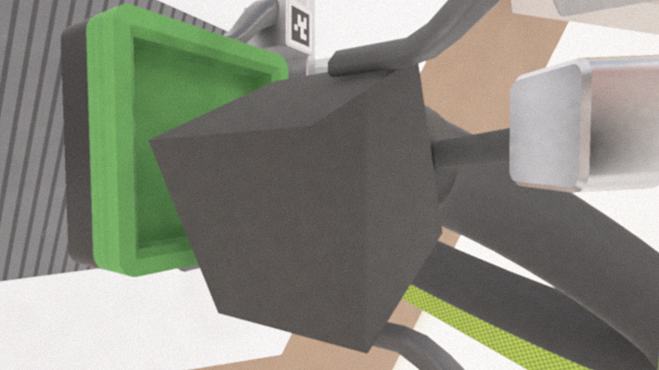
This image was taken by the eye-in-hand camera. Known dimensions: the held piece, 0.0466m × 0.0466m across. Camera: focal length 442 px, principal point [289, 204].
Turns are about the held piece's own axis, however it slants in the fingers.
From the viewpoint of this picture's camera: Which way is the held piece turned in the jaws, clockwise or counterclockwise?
counterclockwise
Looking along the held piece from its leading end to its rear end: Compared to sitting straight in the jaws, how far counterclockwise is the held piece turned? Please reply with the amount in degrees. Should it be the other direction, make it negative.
-24
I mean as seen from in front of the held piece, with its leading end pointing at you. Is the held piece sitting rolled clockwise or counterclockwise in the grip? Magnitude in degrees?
24 degrees clockwise
